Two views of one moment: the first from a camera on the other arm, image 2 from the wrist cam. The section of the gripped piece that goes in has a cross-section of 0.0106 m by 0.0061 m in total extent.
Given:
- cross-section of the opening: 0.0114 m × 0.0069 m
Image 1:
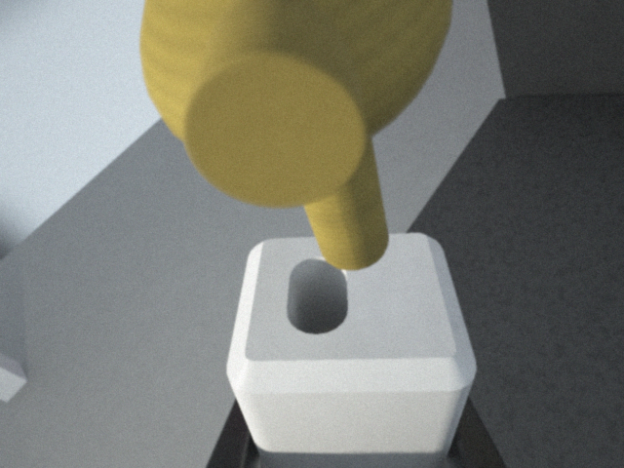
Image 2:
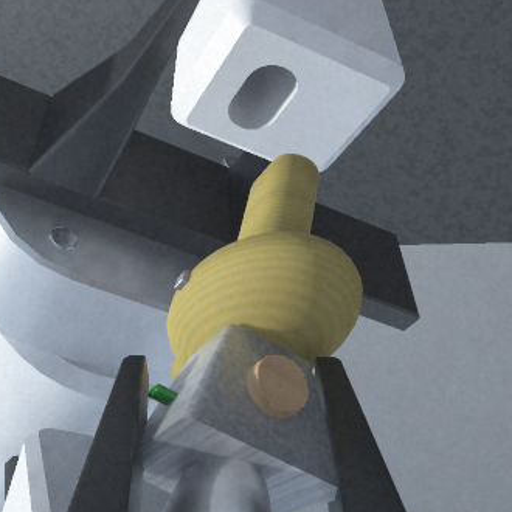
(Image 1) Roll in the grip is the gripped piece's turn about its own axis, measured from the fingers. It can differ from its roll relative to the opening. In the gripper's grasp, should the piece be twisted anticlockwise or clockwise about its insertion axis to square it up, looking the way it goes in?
Anticlockwise
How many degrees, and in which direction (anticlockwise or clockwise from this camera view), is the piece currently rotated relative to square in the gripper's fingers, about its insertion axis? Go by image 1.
28°, clockwise
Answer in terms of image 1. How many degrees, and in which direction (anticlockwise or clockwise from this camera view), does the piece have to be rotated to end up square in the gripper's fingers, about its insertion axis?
28°, anticlockwise
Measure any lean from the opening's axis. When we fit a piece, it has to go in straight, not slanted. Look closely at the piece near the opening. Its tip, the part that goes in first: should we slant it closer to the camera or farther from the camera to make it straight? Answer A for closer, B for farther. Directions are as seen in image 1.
A
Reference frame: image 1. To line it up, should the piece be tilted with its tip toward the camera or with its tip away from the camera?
Tilt it 6° with its tip toward the camera.
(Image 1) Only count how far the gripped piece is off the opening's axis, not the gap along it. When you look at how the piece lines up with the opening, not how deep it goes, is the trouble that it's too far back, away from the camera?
No
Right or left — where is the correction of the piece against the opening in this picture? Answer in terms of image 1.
Left
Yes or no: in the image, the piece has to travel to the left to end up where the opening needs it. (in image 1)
Yes
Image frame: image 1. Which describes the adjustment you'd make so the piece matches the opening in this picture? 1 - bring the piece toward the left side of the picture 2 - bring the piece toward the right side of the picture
1
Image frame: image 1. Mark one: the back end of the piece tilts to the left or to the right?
left
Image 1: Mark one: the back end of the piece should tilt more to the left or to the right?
right
